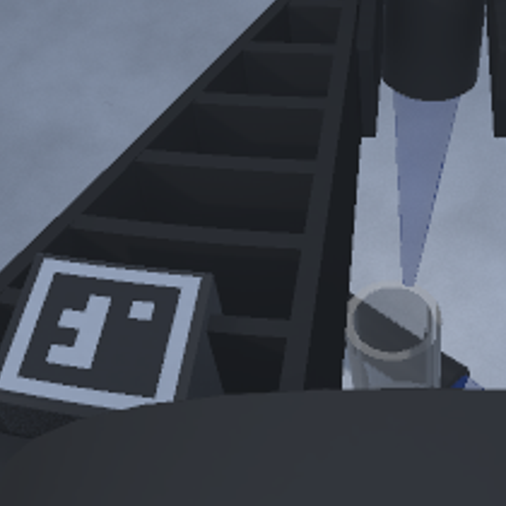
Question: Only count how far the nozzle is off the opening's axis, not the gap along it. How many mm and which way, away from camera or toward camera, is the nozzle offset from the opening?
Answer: 6.0 mm away from the camera.
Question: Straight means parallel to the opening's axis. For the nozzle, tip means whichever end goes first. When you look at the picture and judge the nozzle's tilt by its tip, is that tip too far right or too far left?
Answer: The tip is too far left.
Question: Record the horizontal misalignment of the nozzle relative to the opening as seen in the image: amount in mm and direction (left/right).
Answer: 3.2 mm right
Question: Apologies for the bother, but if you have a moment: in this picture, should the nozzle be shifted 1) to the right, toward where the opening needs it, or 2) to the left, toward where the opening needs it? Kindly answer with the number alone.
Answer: 2
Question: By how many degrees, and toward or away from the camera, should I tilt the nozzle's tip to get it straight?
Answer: 14 degrees, away from the camera.
